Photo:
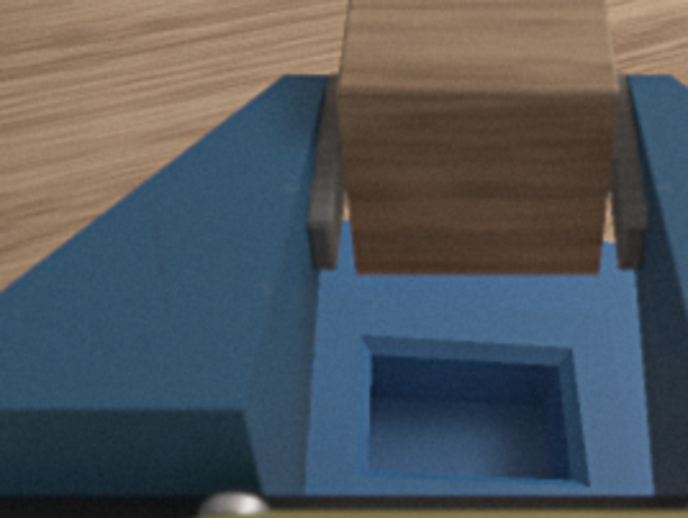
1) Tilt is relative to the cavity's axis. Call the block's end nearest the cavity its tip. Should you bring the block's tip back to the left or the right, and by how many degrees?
The left, 9.2°

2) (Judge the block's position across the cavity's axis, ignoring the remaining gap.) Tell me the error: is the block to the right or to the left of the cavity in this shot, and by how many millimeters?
To the left, 5.7 millimeters

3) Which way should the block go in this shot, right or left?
It should go right.

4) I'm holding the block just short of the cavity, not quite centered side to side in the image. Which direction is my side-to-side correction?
Rightward.

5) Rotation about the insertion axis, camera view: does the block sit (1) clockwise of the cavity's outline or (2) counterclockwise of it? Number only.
1

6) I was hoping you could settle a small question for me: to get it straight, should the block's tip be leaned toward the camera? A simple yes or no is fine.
Yes

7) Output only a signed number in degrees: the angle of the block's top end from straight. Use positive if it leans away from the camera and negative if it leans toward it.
-2.5

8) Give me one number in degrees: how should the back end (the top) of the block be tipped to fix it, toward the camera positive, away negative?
-2.5°

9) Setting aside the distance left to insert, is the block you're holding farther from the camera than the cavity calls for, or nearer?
Nearer

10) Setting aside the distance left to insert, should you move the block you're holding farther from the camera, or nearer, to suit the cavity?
Farther

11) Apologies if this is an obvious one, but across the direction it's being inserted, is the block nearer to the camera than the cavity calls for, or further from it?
nearer
